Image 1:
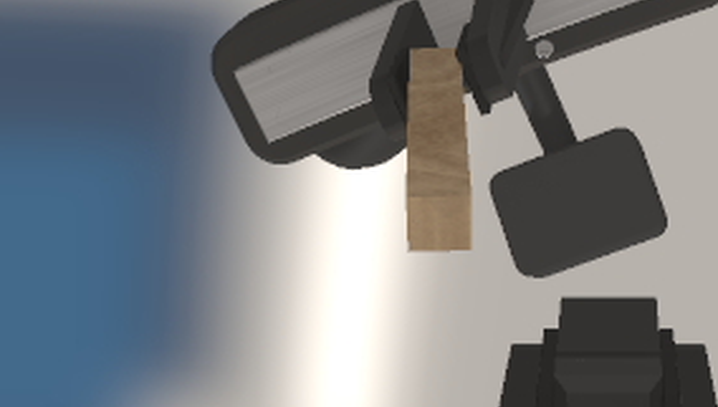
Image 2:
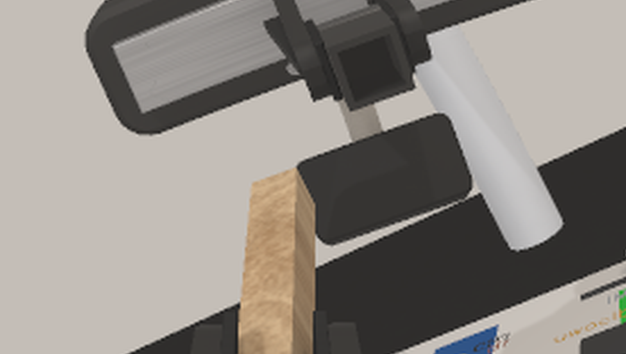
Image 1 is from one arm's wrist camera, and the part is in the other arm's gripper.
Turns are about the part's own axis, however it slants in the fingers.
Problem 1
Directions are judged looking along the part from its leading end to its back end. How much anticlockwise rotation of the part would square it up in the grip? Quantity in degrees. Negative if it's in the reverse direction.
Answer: 23.1
